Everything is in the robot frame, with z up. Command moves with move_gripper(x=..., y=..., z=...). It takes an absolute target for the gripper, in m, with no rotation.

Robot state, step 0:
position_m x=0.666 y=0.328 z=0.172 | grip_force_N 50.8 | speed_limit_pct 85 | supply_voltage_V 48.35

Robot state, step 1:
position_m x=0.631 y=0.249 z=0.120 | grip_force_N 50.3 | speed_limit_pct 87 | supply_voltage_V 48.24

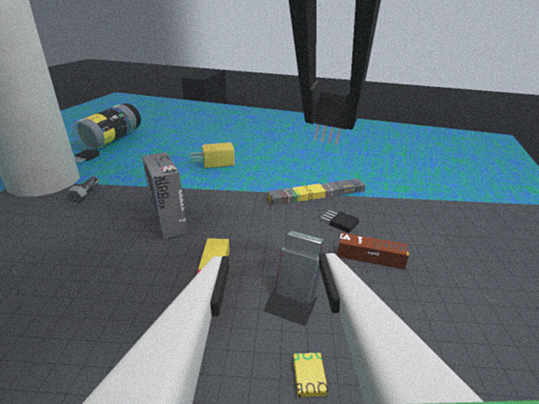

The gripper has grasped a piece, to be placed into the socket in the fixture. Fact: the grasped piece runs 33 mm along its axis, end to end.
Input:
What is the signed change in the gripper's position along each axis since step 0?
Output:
x=-0.035 y=-0.079 z=-0.052
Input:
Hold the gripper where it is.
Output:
move_gripper(x=0.631, y=0.249, z=0.120)
